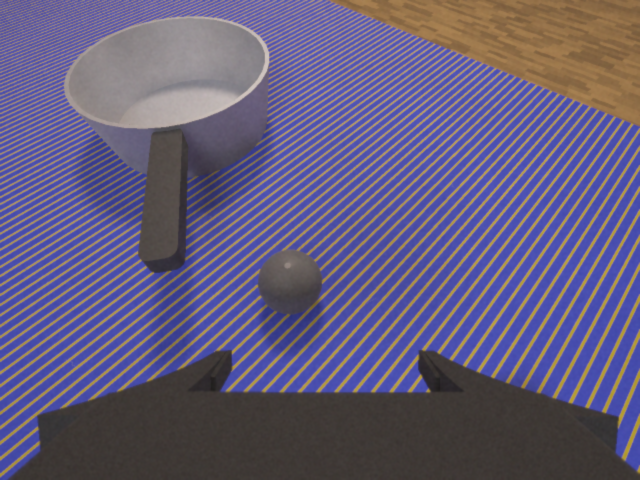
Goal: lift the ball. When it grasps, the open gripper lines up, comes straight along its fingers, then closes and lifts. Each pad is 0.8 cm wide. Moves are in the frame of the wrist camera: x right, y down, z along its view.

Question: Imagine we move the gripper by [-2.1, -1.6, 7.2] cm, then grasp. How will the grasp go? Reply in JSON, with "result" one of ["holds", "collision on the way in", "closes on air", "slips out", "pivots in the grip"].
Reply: {"result": "slips out"}
